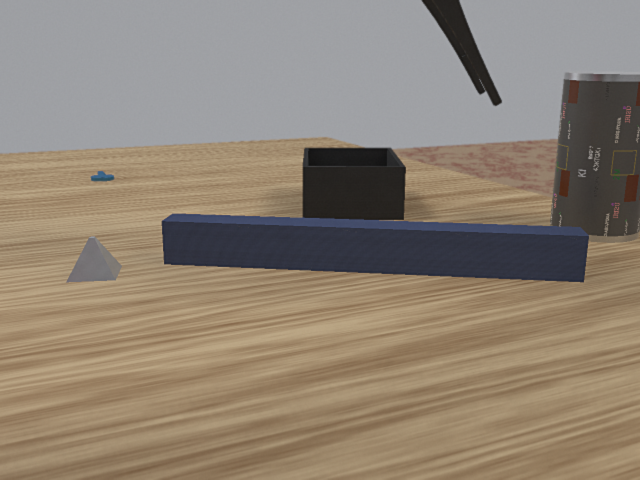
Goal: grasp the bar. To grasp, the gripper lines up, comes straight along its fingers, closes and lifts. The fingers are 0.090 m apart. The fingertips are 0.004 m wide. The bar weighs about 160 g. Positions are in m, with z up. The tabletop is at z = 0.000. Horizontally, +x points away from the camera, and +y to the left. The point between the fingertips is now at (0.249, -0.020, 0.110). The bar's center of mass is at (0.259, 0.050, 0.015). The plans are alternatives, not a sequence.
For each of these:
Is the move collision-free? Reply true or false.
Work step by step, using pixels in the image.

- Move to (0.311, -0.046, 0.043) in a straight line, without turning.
Path of the gripper's tip: (489, 98) to (499, 188)
Height above the table: 0.110 m to 0.043 m
Nothing is in the way.
Answer: true

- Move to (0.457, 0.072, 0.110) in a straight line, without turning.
Path of the gripper's tip: (489, 98) to (331, 81)
Height above the table: 0.110 m to 0.110 m
Nothing is in the way.
Answer: true

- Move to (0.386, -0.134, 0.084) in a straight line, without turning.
Path of the gripper's tip: (489, 98) to (589, 120)
Height above the table: 0.110 m to 0.084 m
After 0.162 m, a finger hits the can at (597, 123).
Answer: false

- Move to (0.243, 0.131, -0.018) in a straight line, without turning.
Path of the gripper's tip: (489, 98) to (241, 301)
Height above the table: 0.110 m to -0.018 m
After 0.169 m, a finger hits the table at (286, 254).
Answer: false

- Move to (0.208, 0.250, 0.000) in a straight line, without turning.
Path of the gripper's tip: (489, 98) to (30, 293)
Height above the table: 0.110 m to 0.000 m
After 0.213 m, a finger hits the bar at (184, 220).
Answer: false
